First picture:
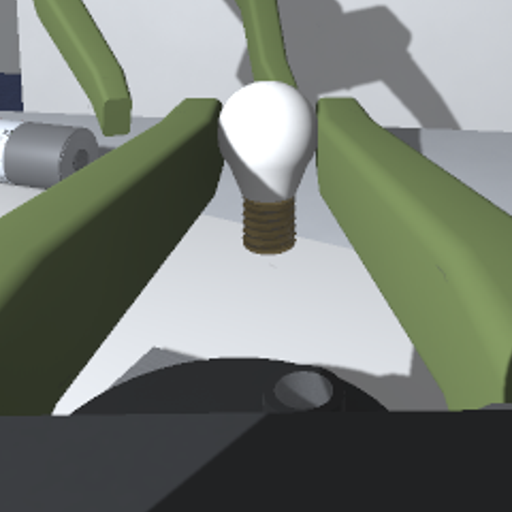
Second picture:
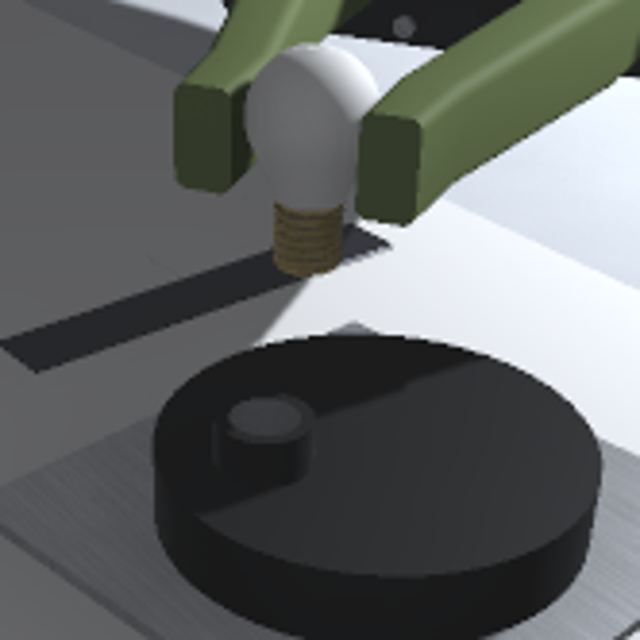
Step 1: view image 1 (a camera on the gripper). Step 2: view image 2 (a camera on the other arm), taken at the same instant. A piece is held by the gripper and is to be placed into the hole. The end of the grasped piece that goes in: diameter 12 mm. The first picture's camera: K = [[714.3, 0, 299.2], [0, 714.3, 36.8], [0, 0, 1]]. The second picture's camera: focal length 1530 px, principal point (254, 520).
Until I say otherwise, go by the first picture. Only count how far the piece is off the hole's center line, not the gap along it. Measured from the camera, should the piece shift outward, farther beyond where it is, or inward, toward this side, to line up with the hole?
Inward
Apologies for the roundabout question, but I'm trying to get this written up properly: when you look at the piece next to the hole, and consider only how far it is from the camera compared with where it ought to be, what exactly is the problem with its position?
It's too far from the camera
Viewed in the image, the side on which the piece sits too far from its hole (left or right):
Left
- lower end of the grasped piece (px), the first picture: (269, 243)
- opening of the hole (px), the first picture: (303, 389)
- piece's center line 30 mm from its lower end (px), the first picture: (268, 112)
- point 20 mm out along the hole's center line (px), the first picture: (303, 307)
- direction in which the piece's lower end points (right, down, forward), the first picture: [0.00, 0.99, 0.15]
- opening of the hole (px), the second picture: (265, 416)
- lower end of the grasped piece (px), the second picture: (306, 262)
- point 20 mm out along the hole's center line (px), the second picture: (267, 320)
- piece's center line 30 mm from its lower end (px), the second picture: (314, 89)
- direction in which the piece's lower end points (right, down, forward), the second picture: [-0.02, 0.82, 0.58]
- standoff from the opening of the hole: 33.8 mm
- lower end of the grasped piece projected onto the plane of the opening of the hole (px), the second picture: (299, 431)
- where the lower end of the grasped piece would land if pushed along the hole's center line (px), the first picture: (270, 383)
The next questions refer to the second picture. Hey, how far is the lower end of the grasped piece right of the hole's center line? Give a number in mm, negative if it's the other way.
6.3
